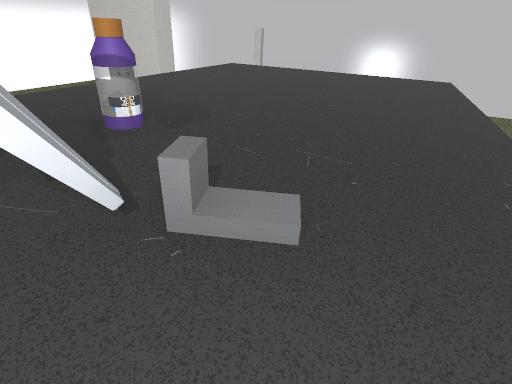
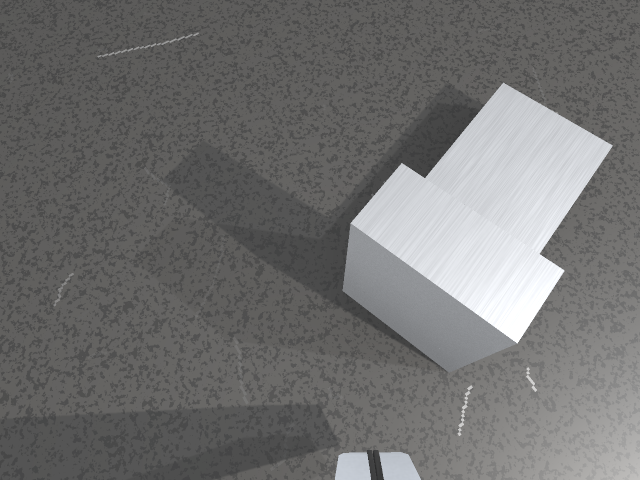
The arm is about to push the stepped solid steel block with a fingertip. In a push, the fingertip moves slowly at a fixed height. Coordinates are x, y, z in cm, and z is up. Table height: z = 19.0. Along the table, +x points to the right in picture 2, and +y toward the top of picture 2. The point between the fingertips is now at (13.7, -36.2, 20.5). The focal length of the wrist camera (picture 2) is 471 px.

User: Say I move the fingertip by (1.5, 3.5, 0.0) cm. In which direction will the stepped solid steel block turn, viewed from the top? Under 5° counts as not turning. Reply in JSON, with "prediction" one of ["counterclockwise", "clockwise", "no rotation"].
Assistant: {"prediction": "no rotation"}
